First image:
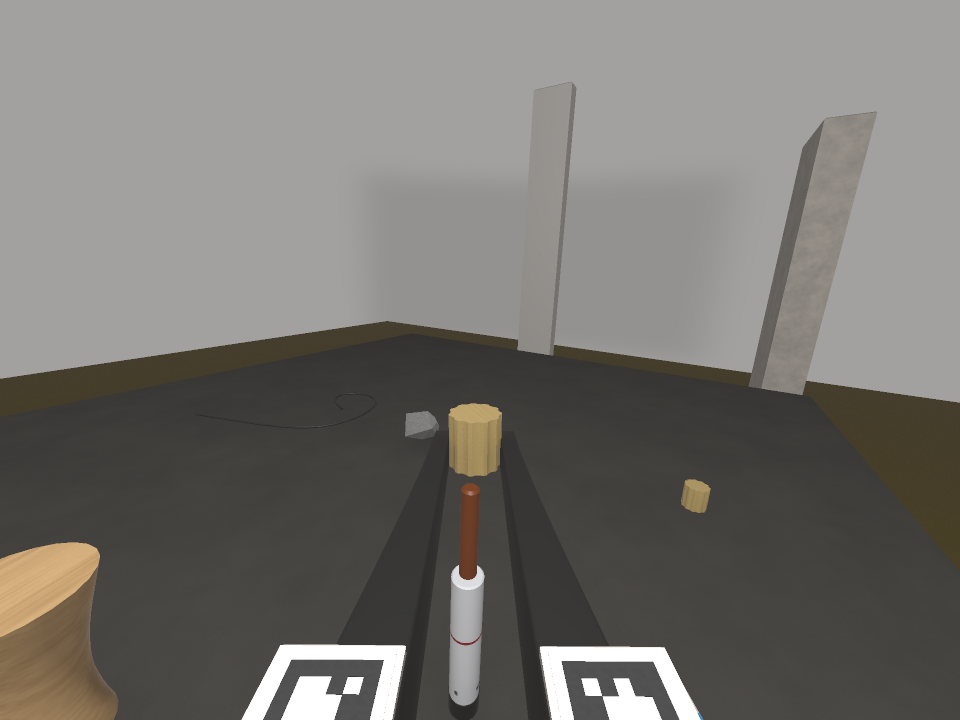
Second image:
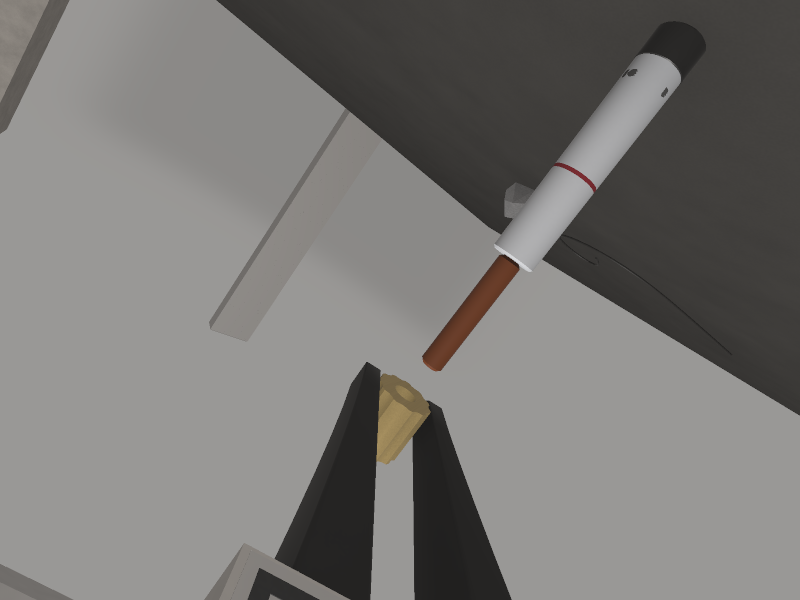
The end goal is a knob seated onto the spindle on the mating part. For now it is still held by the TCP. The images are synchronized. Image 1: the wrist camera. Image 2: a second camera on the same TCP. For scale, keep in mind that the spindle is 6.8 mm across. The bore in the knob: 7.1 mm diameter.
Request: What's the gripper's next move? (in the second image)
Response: Shift the knob 0.6 mm to the right and 1.6 mm further from the camera. Then slide it straight on.
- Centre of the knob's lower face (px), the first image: (474, 462)
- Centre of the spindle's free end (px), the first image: (470, 487)
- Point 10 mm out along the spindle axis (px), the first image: (471, 461)
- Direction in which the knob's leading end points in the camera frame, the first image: [-0.01, 0.97, 0.23]
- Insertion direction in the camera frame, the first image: [-0.03, 0.97, 0.24]
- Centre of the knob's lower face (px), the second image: (405, 393)
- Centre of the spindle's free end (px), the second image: (429, 365)
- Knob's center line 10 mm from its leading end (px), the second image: (386, 419)
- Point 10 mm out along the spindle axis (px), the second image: (409, 392)
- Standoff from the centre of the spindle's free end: 10.5 mm
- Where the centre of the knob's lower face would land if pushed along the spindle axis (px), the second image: (427, 365)
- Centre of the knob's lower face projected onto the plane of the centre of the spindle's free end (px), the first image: (473, 489)
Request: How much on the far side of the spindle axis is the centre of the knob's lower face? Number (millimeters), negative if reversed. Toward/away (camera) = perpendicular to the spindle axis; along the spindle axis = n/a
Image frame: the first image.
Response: -1.4
